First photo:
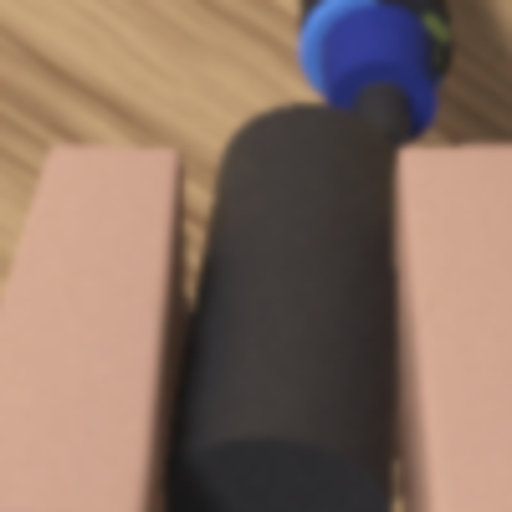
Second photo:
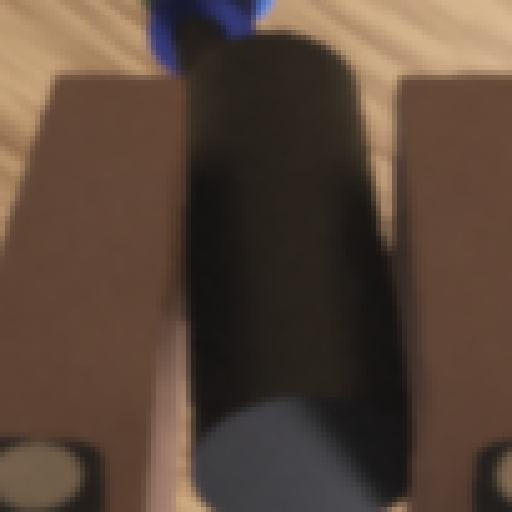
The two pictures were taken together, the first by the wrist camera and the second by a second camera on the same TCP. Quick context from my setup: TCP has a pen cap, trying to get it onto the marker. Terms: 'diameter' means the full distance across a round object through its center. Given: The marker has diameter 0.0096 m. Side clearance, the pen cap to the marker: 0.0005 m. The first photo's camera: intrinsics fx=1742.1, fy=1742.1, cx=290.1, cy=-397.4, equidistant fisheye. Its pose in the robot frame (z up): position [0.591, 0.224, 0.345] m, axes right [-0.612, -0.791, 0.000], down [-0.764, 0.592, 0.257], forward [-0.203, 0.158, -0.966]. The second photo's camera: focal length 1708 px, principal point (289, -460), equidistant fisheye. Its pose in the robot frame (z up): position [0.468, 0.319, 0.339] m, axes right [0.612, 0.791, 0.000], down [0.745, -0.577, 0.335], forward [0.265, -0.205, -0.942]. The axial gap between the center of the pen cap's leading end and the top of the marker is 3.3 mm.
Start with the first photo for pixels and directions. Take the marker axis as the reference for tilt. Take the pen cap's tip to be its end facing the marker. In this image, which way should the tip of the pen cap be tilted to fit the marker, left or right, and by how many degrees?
Left, 3.9 degrees
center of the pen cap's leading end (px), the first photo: (310, 178)
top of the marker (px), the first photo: (385, 146)
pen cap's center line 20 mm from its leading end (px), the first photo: (292, 345)
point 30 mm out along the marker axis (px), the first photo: (408, 403)
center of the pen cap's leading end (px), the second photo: (270, 100)
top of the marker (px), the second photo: (197, 81)
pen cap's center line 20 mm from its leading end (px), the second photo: (287, 282)
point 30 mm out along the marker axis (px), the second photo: (176, 361)
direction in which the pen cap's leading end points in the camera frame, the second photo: [-0.07, -0.33, 0.94]
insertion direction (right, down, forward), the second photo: [0.00, -0.33, 0.94]
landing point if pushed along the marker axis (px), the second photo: (270, 74)
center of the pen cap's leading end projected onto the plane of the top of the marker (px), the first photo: (310, 154)
